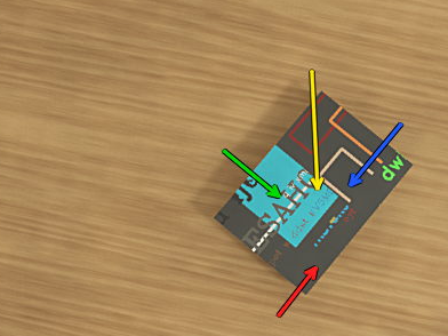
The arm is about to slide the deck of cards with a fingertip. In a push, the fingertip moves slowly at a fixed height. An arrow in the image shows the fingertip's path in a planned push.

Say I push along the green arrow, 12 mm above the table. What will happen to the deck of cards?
It slides, and turns counterclockwise by about 20° (seen from above).
